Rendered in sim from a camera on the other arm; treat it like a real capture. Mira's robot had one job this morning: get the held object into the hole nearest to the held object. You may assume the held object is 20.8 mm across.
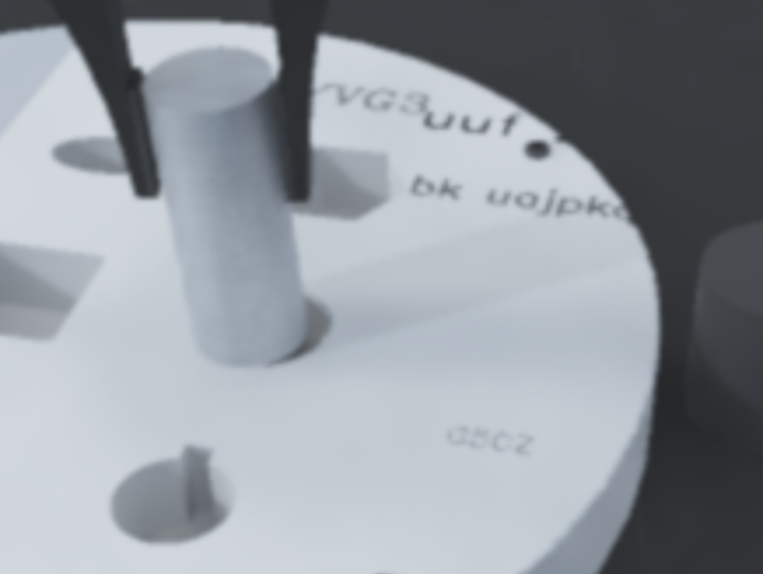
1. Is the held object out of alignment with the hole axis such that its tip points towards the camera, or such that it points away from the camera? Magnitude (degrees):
Towards, 0.5°
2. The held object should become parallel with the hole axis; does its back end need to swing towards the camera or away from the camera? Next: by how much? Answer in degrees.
Towards, 0.5°
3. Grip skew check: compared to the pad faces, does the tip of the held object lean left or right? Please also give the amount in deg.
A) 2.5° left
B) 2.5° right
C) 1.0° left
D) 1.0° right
B
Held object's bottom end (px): (250, 331)
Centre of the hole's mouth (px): (264, 323)
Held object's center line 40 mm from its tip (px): (216, 132)
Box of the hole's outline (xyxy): [200, 285, 327, 363]
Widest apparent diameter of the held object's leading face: 116 px
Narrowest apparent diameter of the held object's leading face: 69 px
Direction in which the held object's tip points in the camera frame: [0.07, 0.70, 0.71]
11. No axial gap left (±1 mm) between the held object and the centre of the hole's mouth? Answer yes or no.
Yes
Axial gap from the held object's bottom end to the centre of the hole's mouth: 1 mm
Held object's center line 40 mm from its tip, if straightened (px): (227, 132)
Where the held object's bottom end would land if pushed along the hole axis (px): (250, 333)
